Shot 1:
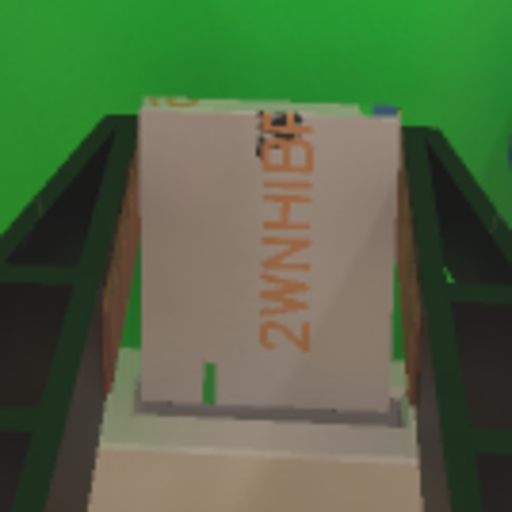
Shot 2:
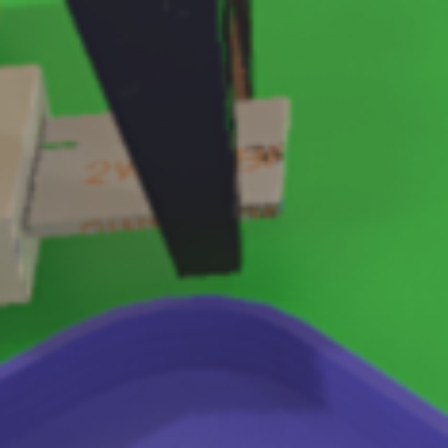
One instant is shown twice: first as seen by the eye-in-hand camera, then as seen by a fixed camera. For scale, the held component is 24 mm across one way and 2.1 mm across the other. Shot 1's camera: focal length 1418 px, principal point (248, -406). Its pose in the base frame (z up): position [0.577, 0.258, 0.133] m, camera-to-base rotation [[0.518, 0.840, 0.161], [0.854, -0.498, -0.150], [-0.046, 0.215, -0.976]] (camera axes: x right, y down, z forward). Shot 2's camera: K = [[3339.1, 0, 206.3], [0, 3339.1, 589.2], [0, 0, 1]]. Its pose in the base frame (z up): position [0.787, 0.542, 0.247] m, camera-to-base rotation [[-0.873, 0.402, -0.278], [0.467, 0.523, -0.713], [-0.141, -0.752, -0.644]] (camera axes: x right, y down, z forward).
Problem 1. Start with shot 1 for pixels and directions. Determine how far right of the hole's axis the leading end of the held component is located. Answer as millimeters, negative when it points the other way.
-0.6

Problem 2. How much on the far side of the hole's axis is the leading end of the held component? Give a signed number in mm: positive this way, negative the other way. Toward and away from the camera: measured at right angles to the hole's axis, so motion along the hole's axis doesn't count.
-0.1

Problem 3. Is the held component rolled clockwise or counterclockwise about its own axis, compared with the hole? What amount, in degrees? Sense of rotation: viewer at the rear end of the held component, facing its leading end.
0°

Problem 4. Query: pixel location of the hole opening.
(270, 400)

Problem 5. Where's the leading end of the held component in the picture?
(264, 399)

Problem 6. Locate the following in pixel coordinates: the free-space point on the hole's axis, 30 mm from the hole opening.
(277, 126)

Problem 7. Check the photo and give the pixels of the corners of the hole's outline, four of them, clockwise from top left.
(142, 380), (400, 392), (403, 422), (138, 409)

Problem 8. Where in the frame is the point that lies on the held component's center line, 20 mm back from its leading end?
(268, 220)

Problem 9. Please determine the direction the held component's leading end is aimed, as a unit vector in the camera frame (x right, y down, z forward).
[-0.01, 0.98, 0.22]

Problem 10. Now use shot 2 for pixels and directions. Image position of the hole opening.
(35, 180)

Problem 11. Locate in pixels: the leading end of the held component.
(37, 177)

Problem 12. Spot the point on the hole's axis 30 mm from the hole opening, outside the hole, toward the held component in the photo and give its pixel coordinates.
(267, 161)

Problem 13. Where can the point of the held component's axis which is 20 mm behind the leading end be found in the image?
(191, 163)

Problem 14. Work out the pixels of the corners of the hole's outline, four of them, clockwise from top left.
(43, 113), (48, 137), (27, 250), (21, 226)

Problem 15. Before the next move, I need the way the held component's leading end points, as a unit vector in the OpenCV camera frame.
[-0.99, 0.07, 0.14]

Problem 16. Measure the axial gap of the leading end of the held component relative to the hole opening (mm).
0.2

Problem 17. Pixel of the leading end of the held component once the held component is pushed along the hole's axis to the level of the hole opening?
(35, 177)

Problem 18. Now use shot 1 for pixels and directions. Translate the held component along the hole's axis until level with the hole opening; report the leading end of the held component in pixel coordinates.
(264, 401)
